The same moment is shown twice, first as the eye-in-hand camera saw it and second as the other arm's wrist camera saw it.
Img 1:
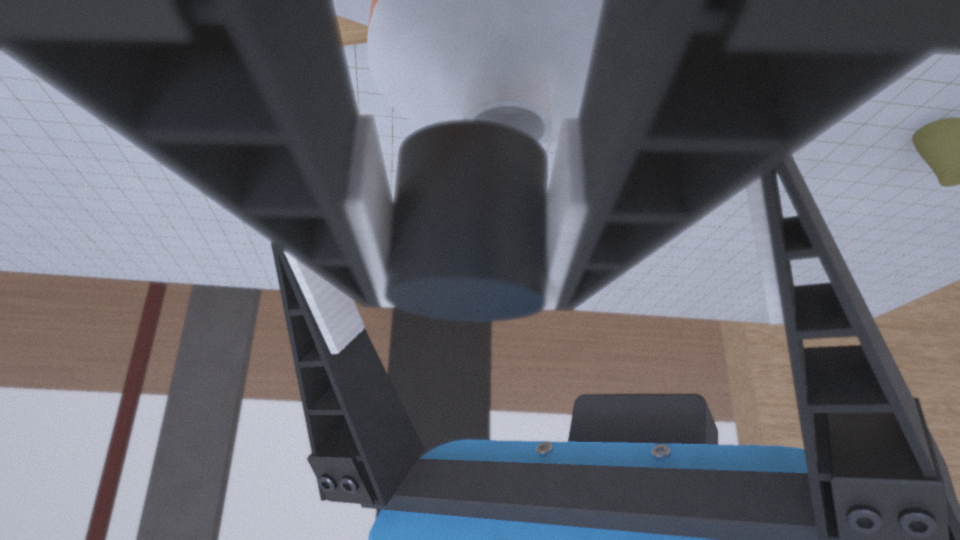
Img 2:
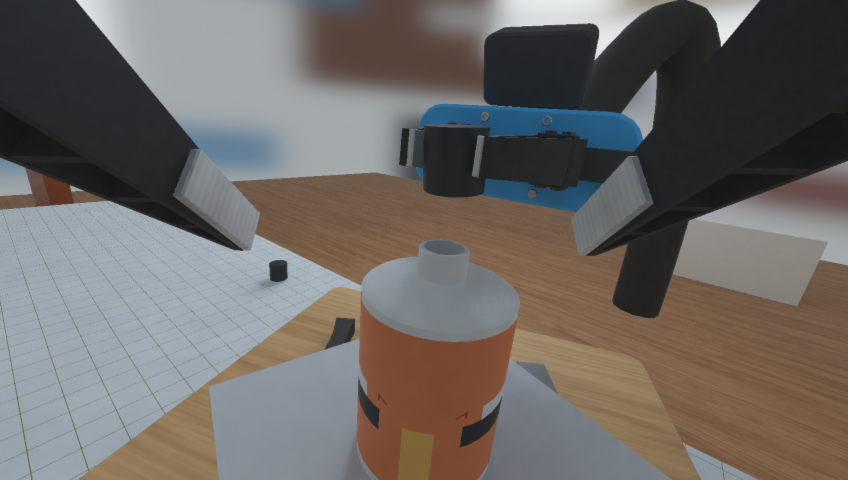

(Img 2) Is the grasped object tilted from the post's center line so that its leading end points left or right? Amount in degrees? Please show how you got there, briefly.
Leading end at (453, 190)
20 mm back along its center line: (456, 136)
If it were straight, that would be at (459, 136)
The difference has a component of 3.1 px left
At about 2.73 px/mm, that's 3.1 / 2.73 = 1.1 mm
Its back end leans asin(1.1 / 20) = 3° that way, so its leading end points right
=> 3 degrees right
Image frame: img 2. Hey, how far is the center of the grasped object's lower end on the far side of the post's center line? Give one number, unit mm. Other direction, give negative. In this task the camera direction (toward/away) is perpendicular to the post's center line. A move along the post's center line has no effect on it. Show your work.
Img 2: leading end at (453, 190), post at (444, 247)
Img 1: leading end at (473, 159), post at (507, 129)
Let g be the gap along the axis, d the offset away from img 2's camera, and s the offset to the right in img 2
s ≈ 0.8 mm
In img 2 it looks 22.4 mm out along the axis: 0.94 g + 0.33 d = 22.4
In img 1 it looks 4.6 mm out along the axis: 0.81 g - 0.55 d - 0.21 s = 4.6
Solving: g = 17.7 mm, d = 17.4 mm
=> 17.4
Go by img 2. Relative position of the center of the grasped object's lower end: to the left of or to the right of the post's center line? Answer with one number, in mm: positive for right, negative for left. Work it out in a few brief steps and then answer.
Leading end at (453, 190), post at (444, 247)
Gap along the axis ≈ 17.7 mm
Pushed straight on, it lands at (448, 233)
Its miss has a component of 2.2 px right
Scale that way ≈ 2.65 px/mm
Offset = 2.2 / 2.65 = 0.8 mm
=> 0.8
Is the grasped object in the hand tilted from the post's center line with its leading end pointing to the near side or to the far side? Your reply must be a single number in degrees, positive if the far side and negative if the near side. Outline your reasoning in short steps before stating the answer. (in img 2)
If it were straight, the grasped object would be seen about 81° from end-on
It's seen about 77° from end-on
Its back end leans 81 - 77 = 4° to the near side, so its leading end points to the far side
=> 4
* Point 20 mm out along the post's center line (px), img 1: (506, 220)
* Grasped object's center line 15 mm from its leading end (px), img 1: (468, 247)
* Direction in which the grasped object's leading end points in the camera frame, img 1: [0.05, -0.95, 0.32]
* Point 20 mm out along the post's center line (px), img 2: (450, 191)
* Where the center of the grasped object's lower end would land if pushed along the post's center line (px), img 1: (475, 71)
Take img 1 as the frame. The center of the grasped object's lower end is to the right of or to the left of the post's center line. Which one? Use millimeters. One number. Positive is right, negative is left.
-5.9
